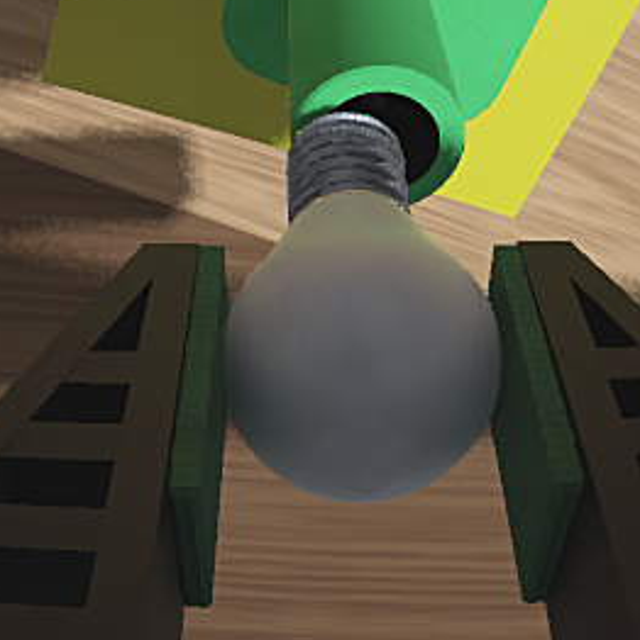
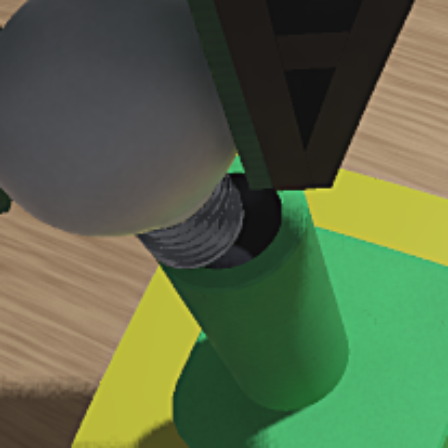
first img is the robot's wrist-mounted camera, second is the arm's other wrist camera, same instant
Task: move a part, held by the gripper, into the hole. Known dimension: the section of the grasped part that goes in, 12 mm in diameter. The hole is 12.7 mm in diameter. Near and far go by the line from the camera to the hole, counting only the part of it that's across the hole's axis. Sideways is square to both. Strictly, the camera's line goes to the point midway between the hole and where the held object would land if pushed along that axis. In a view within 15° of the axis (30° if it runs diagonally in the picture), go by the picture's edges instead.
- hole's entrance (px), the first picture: (378, 144)
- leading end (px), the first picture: (344, 154)
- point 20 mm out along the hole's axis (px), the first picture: (395, 273)
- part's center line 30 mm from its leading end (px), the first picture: (363, 398)
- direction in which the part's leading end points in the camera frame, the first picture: [0.02, -0.72, 0.70]
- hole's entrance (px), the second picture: (227, 219)
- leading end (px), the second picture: (194, 222)
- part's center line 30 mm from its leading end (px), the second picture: (98, 78)
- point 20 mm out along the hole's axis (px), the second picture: (178, 110)
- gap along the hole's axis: 0.8 mm
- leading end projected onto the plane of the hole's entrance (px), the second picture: (196, 226)
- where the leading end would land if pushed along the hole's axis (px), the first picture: (343, 150)
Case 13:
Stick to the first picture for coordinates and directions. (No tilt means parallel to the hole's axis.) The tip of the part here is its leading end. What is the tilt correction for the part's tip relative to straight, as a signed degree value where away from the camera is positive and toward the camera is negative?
+6.8°
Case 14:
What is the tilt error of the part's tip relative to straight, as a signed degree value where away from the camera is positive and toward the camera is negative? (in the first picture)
-6.8°
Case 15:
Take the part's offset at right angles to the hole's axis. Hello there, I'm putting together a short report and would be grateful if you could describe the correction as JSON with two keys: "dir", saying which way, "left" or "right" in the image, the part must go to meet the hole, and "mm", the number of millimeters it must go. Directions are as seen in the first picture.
{"dir": "right", "mm": 3.6}
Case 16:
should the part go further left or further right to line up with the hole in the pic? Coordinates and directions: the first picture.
further right
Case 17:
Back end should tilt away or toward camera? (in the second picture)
away
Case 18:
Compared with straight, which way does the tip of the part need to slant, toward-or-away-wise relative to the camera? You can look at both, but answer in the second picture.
Toward the camera
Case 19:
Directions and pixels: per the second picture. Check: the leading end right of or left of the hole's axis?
left
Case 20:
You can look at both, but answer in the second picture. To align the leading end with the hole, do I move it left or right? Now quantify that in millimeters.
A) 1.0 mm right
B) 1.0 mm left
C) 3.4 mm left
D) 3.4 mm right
D
